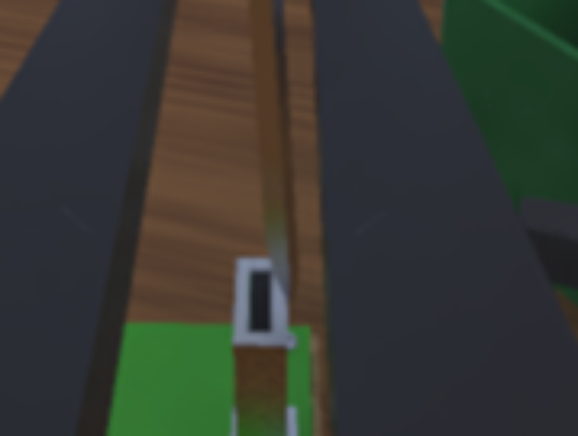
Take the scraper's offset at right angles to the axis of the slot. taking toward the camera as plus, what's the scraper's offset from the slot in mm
+4 mm
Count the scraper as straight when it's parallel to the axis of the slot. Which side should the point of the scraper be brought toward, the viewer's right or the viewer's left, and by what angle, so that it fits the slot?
The viewer's left, 3°
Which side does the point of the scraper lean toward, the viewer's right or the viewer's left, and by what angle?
The viewer's right, 3°
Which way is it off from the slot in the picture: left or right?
Right
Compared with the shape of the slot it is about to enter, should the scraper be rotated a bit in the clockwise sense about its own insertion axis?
Yes
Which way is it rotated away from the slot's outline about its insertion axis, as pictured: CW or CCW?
CCW
